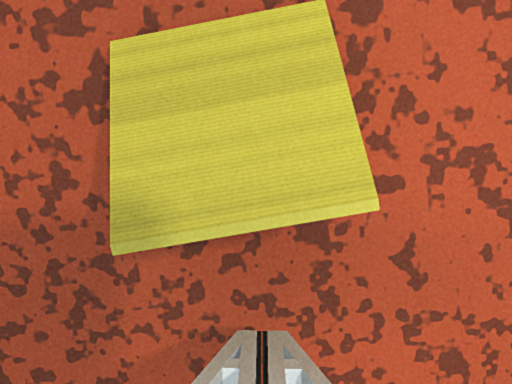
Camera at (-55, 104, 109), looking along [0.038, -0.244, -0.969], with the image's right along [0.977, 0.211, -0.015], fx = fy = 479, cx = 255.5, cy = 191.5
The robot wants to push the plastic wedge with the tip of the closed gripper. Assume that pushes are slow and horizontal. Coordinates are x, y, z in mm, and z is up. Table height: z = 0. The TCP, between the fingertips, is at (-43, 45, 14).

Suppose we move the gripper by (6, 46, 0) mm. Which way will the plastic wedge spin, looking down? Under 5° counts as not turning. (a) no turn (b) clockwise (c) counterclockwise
c

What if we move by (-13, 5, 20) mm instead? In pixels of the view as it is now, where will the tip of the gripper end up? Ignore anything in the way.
(195, 372)

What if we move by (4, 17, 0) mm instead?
(298, 286)
